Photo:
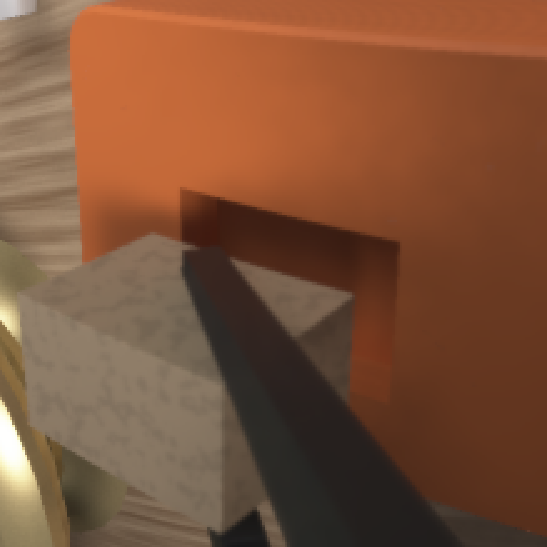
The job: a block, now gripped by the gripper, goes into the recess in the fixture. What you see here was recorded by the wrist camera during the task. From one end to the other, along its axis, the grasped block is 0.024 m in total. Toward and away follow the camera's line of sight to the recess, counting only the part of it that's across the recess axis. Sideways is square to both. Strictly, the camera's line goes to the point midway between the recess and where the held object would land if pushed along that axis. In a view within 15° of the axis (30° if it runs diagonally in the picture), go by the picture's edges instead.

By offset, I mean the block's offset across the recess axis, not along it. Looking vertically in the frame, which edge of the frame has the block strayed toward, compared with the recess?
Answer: The bottom edge
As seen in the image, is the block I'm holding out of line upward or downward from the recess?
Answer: downward
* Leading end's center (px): (246, 331)
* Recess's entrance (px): (280, 293)
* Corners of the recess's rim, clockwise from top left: (179, 187), (399, 241), (388, 403), (183, 330)
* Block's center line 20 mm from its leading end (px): (138, 396)
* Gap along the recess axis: 9 mm
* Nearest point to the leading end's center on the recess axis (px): (238, 319)
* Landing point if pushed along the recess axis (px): (287, 304)
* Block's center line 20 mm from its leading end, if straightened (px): (138, 396)
